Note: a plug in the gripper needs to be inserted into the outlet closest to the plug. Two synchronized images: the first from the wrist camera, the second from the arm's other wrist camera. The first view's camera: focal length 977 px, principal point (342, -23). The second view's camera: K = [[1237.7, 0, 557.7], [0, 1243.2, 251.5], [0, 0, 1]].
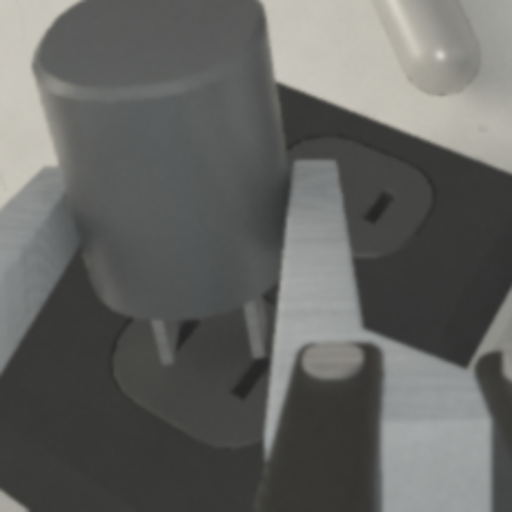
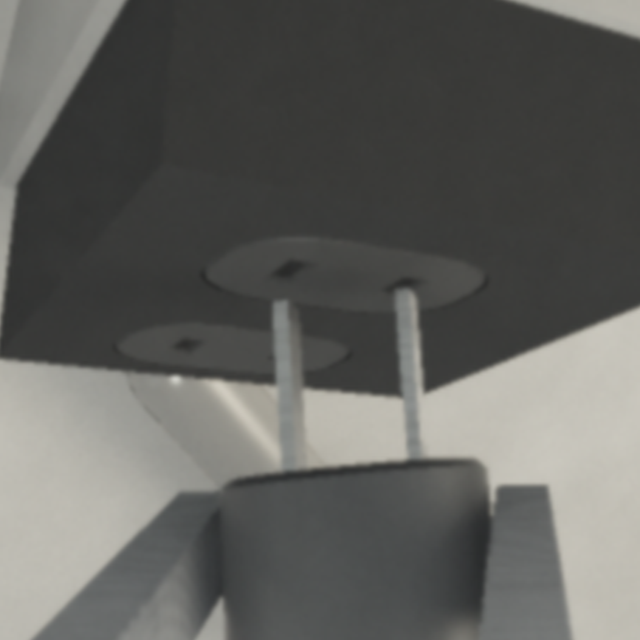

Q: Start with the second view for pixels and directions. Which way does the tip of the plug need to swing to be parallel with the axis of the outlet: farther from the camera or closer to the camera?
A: farther
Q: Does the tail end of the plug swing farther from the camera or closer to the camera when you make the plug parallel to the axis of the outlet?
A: closer
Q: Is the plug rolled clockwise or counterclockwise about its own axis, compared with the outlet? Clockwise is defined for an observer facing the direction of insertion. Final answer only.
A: counterclockwise
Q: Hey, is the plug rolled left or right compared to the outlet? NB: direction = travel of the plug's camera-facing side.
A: left
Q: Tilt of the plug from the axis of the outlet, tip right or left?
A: left
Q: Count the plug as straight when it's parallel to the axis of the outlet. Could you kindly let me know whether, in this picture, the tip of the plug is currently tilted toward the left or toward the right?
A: The tip is tilted toward the left.
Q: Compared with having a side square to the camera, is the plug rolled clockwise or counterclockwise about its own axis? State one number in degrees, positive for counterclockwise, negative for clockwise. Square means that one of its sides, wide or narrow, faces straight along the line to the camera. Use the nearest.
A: 8
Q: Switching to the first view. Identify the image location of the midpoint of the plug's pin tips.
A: (215, 344)
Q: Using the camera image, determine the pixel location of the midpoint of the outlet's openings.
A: (215, 354)
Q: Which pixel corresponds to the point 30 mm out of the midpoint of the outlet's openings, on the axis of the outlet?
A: (196, 206)
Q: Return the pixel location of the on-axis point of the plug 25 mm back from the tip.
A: (187, 208)
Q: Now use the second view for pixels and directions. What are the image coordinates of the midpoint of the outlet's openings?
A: (347, 280)
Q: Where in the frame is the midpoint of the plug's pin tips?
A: (345, 297)
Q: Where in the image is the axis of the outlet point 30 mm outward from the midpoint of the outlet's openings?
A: (338, 571)
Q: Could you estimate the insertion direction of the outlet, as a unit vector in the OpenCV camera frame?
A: [-0.02, -0.95, 0.31]
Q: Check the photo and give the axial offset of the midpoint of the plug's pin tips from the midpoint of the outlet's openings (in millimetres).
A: 1.8
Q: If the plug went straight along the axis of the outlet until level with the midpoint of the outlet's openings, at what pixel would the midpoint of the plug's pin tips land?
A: (346, 280)
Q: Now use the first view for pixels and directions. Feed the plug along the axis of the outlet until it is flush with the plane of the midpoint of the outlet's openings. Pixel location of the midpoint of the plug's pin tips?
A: (216, 352)
